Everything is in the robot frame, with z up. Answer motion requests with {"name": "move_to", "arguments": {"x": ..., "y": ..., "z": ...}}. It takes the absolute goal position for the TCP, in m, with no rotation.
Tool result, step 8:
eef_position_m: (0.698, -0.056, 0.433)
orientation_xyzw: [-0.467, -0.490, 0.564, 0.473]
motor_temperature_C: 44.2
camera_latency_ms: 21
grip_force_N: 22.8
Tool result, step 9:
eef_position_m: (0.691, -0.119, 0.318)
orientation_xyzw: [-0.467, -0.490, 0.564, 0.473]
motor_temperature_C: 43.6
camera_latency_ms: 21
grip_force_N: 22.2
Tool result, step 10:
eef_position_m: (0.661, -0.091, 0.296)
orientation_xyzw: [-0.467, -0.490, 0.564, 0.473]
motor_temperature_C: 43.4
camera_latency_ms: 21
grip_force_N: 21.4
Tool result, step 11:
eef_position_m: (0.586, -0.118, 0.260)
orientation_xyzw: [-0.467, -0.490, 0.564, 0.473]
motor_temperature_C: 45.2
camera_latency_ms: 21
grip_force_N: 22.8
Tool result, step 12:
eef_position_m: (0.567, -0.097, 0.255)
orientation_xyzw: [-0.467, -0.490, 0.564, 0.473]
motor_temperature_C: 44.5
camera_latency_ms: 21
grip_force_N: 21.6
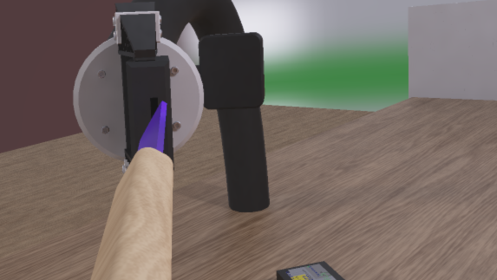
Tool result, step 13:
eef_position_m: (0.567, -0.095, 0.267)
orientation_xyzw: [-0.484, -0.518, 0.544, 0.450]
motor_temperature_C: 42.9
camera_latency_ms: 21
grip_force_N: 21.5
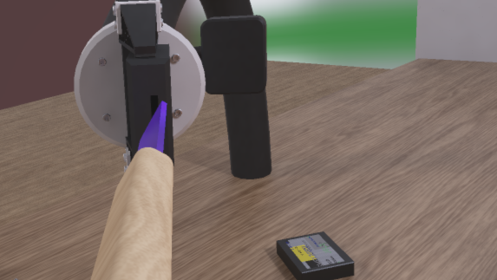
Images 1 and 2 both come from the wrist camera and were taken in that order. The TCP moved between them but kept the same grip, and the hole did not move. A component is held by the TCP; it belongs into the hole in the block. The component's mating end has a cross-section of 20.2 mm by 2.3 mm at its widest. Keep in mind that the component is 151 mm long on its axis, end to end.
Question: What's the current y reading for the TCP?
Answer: -0.095
